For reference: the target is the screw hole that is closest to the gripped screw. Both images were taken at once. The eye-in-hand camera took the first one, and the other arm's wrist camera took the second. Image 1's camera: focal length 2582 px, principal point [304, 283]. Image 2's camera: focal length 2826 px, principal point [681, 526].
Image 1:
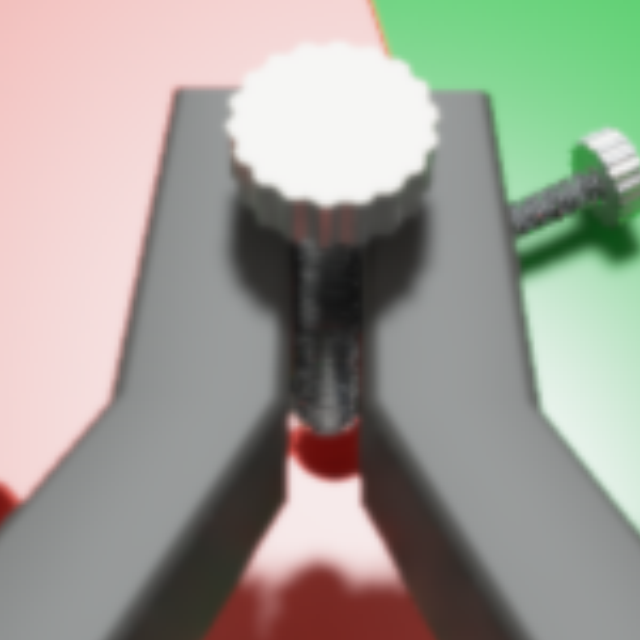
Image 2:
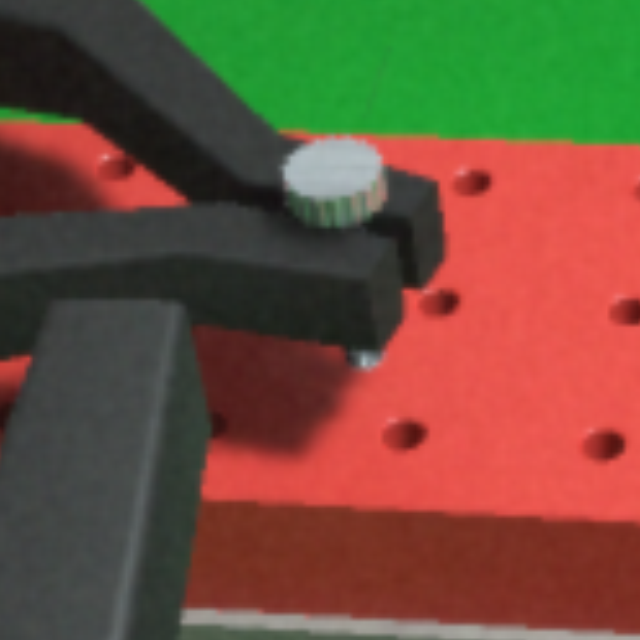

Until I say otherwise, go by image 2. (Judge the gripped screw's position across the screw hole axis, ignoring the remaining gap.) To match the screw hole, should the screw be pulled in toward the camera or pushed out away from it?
Pulled in

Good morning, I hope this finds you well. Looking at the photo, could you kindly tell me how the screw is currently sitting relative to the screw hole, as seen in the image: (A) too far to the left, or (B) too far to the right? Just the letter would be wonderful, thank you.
A

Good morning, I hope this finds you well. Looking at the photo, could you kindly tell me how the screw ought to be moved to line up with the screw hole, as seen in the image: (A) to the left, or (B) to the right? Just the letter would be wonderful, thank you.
B
